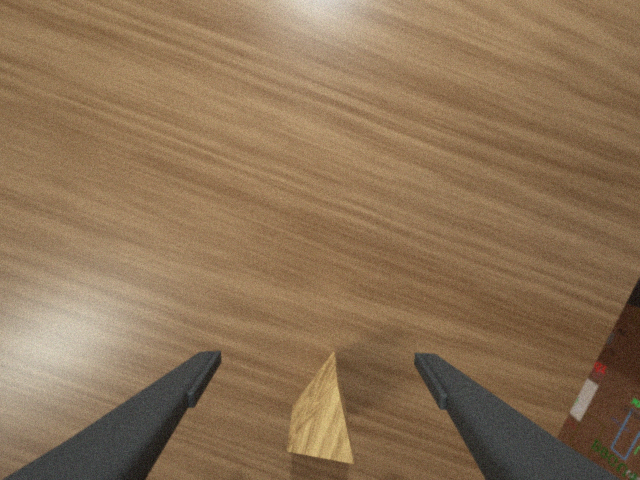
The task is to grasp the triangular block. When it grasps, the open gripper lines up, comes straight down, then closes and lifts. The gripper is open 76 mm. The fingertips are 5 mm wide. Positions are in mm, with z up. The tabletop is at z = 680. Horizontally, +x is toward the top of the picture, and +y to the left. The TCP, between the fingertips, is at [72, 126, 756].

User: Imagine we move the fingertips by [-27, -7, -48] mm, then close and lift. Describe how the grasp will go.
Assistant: The fingers miss it, and close on air.

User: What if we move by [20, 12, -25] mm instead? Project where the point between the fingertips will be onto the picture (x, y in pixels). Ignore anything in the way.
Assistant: [292, 290]

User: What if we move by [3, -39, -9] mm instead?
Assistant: [410, 340]

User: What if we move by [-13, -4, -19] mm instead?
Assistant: [326, 364]

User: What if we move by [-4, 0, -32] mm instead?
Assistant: [318, 332]

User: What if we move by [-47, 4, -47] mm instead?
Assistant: [311, 394]

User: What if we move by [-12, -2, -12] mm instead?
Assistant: [323, 369]

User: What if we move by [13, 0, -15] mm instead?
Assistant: [318, 312]

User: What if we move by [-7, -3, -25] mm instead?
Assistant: [324, 344]
